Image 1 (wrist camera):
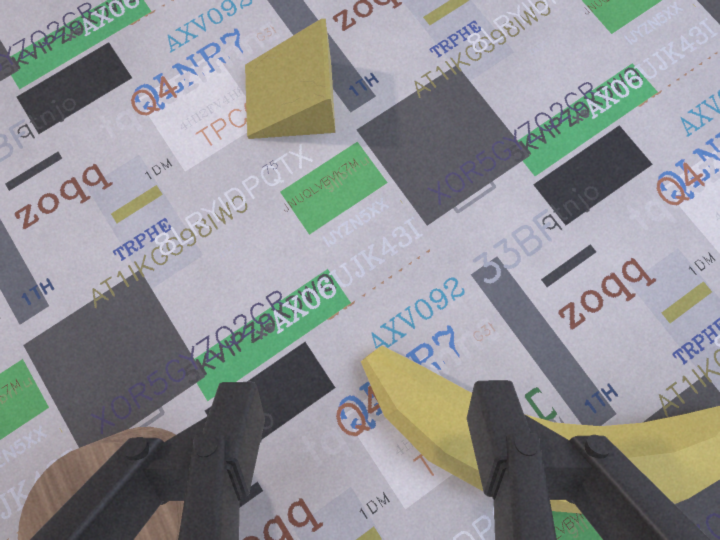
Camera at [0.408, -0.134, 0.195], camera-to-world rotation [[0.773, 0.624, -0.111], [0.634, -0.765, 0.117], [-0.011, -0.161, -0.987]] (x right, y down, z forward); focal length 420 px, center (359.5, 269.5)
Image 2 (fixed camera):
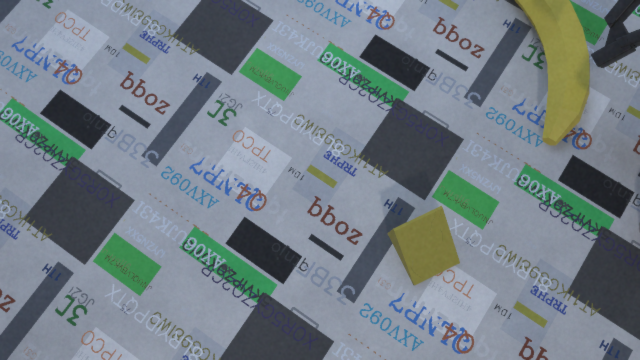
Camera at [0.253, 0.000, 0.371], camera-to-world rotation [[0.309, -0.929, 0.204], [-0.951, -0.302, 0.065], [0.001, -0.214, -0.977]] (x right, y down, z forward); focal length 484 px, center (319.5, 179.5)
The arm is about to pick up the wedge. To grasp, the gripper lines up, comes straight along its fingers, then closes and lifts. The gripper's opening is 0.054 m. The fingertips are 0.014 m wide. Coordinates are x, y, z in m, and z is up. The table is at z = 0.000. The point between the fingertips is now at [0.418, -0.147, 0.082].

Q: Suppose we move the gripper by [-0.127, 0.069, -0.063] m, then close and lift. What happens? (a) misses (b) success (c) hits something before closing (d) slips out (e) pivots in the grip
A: c

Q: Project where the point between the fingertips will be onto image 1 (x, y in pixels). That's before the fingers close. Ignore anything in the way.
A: [245, 78]

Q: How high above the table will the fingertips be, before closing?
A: 0.020 m
